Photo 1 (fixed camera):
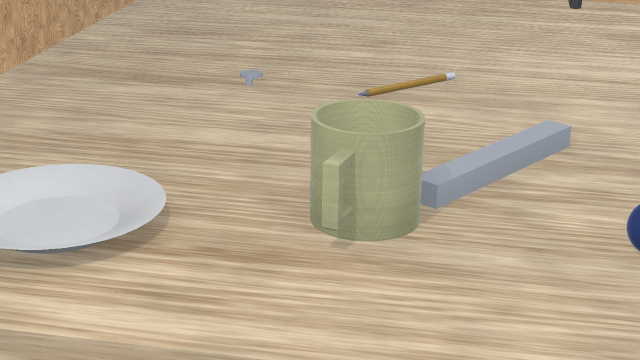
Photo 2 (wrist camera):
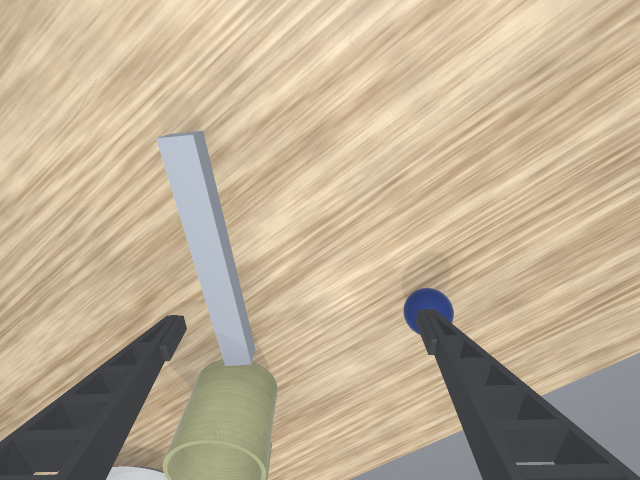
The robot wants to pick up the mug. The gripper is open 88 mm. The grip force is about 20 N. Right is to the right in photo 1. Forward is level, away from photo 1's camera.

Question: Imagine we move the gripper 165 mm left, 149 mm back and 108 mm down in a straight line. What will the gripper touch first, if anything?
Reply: The mug
